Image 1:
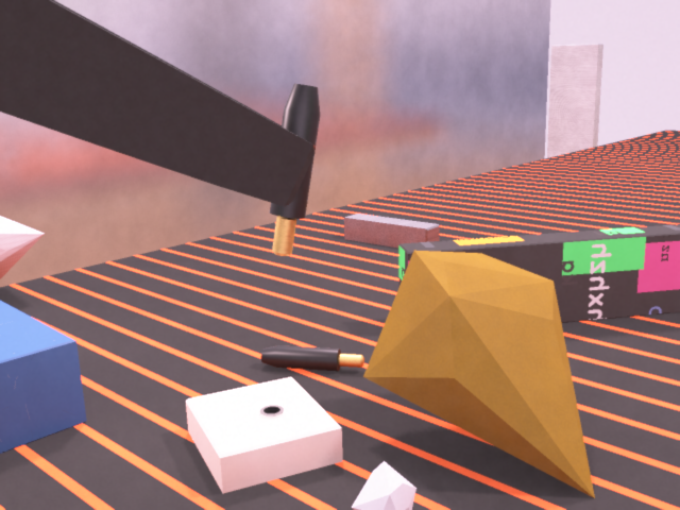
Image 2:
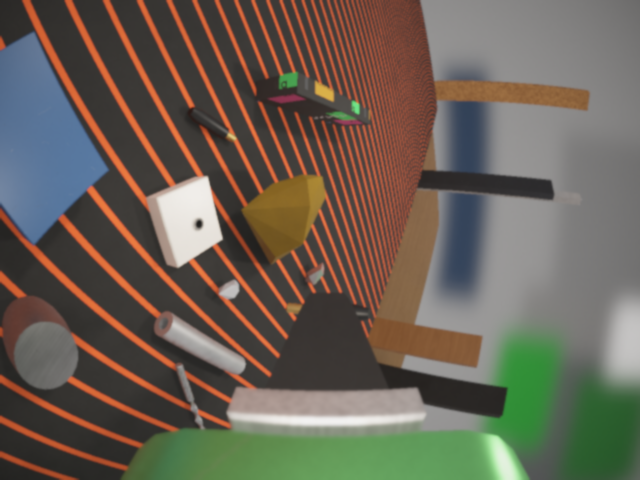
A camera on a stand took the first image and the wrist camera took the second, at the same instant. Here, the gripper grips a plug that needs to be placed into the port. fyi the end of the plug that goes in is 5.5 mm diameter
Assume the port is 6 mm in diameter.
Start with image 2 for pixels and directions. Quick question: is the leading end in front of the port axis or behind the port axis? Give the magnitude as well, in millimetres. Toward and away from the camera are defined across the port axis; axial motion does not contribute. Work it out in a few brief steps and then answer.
Image 2: leading end at [287, 307], port at [199, 224]
Image 1: leading end at [281, 254], port at [271, 410]
Let g be the gap along the axis, d the offset away from image 2's camera, and s the offset downward in image 2
s ≈ 38.6 mm
In image 2 it looks 52.5 mm out along the axis: 0.64 g + 0.76 d - 0.11 s = 52.5
In image 1 it looks 41.6 mm out along the axis: 0.9 g - 0.14 d - 0.42 s = 41.6
Solving: g = 67.1 mm, d = 18.2 mm
So: behind, 18.2 mm
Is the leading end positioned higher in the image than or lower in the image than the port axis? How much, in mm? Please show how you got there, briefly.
Leading end at [287, 307], port at [199, 224]
Gap along the axis ≈ 67.2 mm
Pushed straight in, it lands at [207, 285]
Its miss has a component of 58.1 px toward the bottom of the picture
Scale that way ≈ 1.5 px/mm
Offset = 58.1 / 1.5 = 38.7 mm
So: lower, 38.7 mm
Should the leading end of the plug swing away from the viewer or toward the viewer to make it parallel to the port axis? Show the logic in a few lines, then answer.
Leading end at [287, 307]
30 mm back along its center line: [339, 312]
If it were straight, that would be at [335, 319]
The difference has a component of 3.6 px away from the viewer
At about 0.76 px/mm, that's 3.6 / 0.76 = 4.7 mm
Its rear end leans asin(4.7 / 30) = 9° that way, so its leading end points toward the viewer
So: away
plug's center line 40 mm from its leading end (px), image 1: [302, 108]
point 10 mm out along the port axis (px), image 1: [270, 384]
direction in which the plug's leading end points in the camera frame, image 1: [-0.15, 0.97, 0.17]
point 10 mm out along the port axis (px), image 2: [209, 225]
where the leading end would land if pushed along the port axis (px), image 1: [292, 472]
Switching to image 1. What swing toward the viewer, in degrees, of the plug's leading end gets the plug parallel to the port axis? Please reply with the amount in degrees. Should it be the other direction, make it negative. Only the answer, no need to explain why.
-4
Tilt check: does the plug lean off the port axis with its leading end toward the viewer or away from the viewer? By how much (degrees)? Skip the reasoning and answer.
toward, 4°
